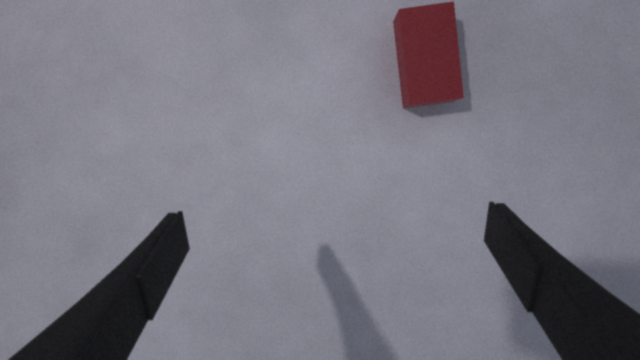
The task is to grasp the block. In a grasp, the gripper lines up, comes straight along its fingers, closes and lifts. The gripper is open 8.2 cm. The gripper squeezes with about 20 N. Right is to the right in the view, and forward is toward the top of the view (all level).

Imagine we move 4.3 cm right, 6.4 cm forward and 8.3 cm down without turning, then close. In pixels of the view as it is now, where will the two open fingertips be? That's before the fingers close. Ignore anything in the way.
[338, 57] and [520, 49]

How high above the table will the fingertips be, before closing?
0.5 cm

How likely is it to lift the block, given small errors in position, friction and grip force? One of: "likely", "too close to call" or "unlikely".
likely

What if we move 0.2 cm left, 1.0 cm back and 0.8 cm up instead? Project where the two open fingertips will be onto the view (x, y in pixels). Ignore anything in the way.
[167, 275] and [486, 267]

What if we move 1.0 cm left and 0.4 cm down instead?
[157, 226] and [445, 218]

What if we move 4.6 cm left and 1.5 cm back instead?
[26, 281] and [315, 274]

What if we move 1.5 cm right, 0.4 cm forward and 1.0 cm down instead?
[247, 211] and [526, 202]
